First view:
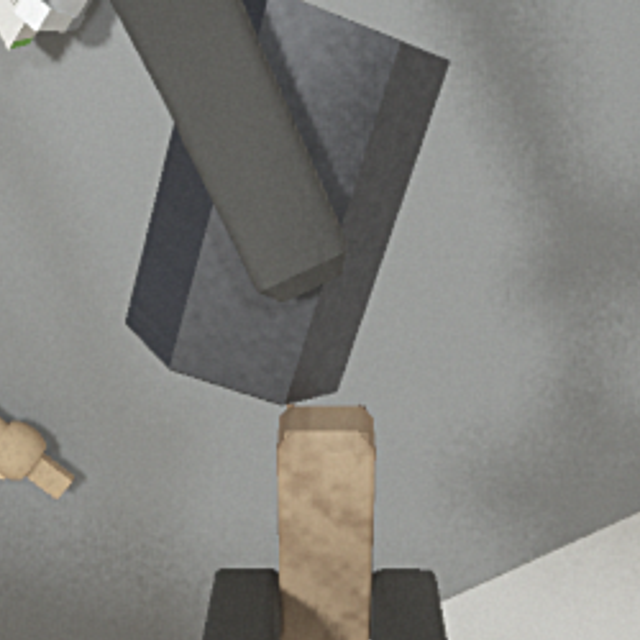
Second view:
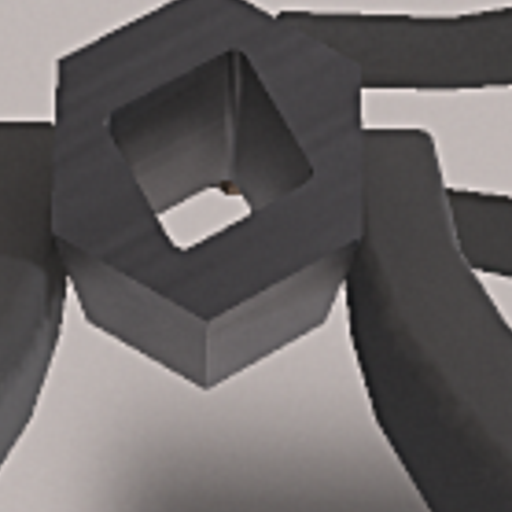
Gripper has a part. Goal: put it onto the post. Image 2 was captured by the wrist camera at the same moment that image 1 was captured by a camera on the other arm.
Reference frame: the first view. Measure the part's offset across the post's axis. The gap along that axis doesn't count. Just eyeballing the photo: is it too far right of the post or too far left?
It's too far left.

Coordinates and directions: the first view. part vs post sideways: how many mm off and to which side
9 mm, left

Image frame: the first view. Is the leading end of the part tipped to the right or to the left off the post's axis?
Left

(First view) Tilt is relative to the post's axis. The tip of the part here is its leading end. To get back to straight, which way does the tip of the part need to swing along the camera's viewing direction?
Away from the camera

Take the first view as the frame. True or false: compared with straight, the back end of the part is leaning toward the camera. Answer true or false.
false

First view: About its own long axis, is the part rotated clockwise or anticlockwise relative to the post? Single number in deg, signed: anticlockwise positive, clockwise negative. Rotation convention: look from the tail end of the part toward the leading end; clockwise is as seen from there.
30

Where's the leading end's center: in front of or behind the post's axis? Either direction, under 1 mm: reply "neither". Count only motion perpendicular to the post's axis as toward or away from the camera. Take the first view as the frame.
Behind

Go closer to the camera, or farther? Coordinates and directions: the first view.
Closer.
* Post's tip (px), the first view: [326, 418]
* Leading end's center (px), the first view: [232, 360]
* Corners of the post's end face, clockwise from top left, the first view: [287, 402], [365, 403], [367, 434], [285, 433]
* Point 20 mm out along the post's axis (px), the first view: [327, 206]
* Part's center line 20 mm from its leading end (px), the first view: [291, 158]
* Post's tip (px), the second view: [280, 140]
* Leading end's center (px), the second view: [207, 256]
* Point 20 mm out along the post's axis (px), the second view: [312, 150]
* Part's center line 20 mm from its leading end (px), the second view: [208, 196]
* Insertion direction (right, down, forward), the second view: [-0.15, -0.07, 0.99]
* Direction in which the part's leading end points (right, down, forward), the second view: [-0.08, 0.24, 0.97]
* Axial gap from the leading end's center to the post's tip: 3 mm
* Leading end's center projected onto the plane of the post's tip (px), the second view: [204, 251]
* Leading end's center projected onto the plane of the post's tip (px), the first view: [233, 393]
